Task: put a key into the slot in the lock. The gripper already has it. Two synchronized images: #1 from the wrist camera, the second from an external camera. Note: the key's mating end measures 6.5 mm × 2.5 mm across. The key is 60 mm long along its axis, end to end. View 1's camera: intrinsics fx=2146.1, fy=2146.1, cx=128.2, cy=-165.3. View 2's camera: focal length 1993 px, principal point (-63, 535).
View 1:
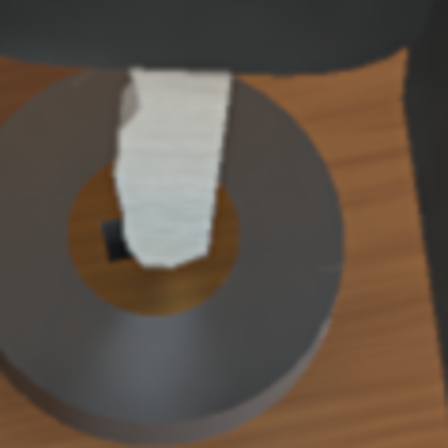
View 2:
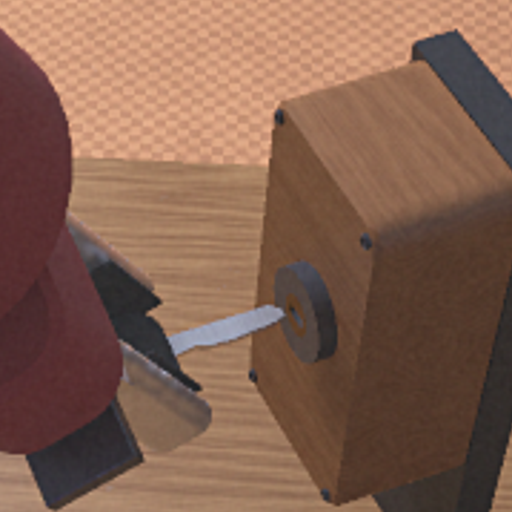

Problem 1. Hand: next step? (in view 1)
Roll the key 15° counterclockwise, as seen from its tail end. Move the key 3 mm away from the camera. Then slide it straight in.
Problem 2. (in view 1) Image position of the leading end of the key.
(158, 248)
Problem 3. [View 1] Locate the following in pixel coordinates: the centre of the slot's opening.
(153, 232)
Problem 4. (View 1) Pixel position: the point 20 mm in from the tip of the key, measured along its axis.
(167, 136)
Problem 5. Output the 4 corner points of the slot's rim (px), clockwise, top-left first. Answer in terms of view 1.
(99, 221), (197, 202), (207, 243), (109, 263)
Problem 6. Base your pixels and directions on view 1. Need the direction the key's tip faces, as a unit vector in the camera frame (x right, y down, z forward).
[-0.02, 0.51, 0.86]
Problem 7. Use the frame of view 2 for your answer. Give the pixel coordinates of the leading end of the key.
(282, 314)
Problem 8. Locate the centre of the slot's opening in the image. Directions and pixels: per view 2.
(295, 315)
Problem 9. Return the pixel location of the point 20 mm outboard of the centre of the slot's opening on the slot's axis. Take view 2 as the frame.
(229, 336)
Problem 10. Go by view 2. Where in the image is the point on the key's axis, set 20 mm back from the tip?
(215, 335)
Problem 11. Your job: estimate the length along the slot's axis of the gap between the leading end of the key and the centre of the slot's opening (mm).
5 mm
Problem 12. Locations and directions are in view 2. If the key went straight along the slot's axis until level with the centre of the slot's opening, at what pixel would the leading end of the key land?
(297, 309)
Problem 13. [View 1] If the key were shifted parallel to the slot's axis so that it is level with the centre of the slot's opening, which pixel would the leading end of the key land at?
(156, 271)
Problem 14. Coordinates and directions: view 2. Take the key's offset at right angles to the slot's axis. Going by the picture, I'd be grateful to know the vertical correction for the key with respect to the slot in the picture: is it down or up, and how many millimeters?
Down, 1 mm
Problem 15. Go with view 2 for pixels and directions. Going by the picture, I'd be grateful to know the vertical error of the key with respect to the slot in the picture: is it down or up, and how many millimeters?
Up, 1 mm
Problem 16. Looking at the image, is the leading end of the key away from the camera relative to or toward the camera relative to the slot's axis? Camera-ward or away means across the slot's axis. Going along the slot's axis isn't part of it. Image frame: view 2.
Toward
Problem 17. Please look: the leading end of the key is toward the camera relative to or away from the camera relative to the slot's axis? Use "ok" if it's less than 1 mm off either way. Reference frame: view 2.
Toward
